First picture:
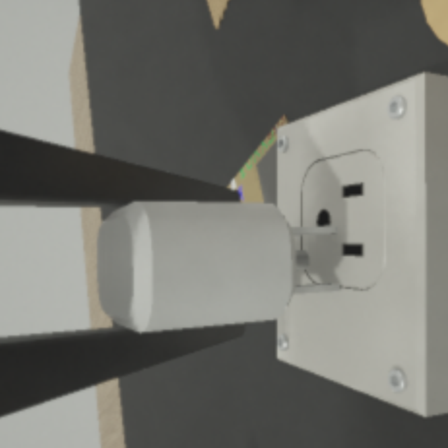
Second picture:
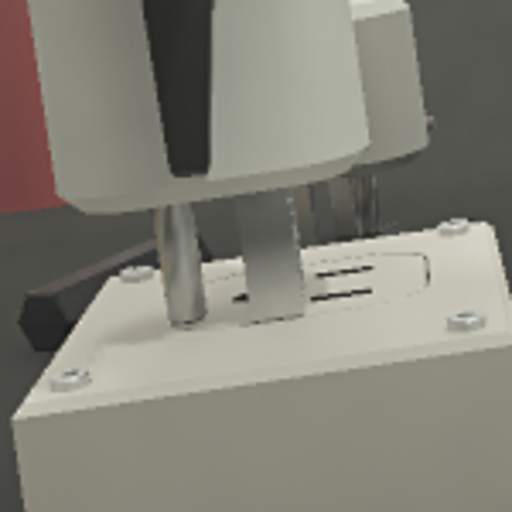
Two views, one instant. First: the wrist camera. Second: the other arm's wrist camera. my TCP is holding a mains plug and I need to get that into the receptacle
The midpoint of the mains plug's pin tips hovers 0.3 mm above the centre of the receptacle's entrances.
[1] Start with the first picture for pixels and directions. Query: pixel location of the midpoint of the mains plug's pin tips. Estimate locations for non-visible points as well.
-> (318, 259)

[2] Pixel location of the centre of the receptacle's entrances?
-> (338, 220)

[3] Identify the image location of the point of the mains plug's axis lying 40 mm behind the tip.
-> (151, 265)

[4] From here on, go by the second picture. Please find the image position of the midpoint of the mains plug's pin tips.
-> (237, 312)

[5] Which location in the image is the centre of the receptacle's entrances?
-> (302, 289)

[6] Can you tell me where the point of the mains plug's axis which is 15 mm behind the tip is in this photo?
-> (219, 190)

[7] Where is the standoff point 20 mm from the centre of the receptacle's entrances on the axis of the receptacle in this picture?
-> (280, 131)

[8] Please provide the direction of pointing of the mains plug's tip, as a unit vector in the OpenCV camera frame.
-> [0.14, 0.99, 0.05]

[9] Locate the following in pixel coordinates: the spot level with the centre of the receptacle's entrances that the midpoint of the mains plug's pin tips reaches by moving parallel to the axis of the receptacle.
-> (237, 314)

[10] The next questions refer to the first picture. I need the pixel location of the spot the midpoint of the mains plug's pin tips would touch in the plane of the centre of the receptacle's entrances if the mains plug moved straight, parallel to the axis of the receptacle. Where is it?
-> (319, 259)

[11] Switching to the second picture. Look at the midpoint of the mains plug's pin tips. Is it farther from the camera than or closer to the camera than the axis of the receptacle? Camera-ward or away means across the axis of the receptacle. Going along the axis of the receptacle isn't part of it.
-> Closer

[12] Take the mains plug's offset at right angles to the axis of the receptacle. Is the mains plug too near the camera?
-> Yes

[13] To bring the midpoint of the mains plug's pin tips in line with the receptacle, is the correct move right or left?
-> Right

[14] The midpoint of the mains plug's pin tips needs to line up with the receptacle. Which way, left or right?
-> Right

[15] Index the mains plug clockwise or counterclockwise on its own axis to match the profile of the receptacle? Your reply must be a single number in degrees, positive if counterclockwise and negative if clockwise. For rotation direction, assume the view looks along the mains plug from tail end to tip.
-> -3

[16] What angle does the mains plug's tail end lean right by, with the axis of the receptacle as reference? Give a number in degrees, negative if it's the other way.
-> 0
